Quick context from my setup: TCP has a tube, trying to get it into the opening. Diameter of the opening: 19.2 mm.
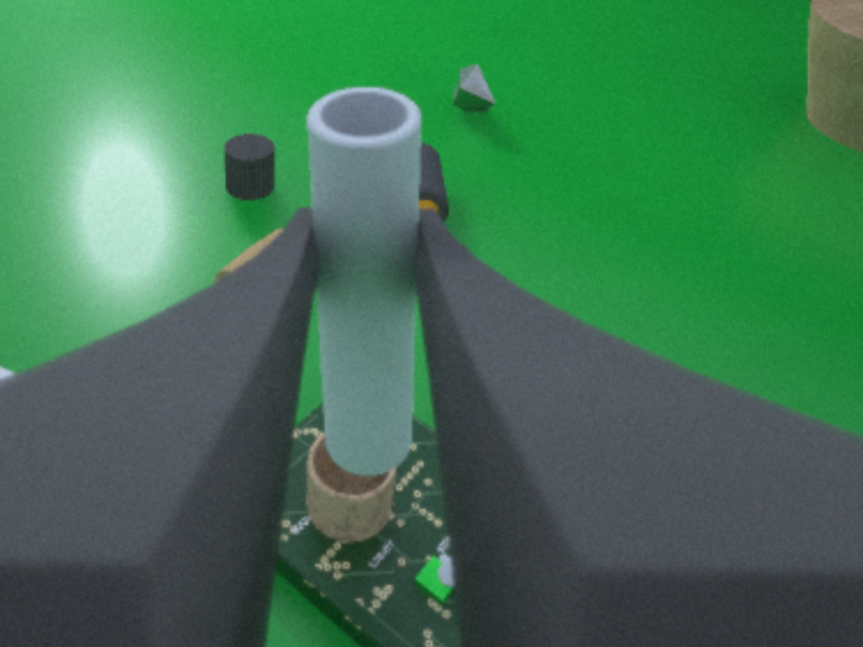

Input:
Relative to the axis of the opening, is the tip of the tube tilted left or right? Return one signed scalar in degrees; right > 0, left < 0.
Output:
4
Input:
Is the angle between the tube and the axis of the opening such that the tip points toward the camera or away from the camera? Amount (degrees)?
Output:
2° away
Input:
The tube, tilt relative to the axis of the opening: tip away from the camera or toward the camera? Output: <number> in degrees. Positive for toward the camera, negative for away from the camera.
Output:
-2
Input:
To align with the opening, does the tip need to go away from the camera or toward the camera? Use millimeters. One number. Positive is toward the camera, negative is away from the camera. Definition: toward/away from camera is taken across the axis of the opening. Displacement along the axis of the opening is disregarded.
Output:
-11.7
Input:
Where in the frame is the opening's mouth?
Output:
(352, 460)
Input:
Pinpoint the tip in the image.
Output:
(368, 437)
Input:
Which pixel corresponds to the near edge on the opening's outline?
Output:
(349, 494)
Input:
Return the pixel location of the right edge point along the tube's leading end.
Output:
(411, 439)
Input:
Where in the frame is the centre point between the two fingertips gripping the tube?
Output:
(366, 244)
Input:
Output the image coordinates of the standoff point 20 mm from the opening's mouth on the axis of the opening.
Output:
(356, 403)
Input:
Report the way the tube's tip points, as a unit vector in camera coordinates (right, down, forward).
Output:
[0.01, 0.85, 0.53]
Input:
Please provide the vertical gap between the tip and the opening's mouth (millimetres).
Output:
23.2
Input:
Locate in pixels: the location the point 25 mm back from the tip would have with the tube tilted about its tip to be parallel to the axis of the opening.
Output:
(375, 354)
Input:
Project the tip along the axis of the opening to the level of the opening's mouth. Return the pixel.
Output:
(362, 504)
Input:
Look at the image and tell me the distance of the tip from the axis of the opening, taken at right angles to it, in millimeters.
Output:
12.2
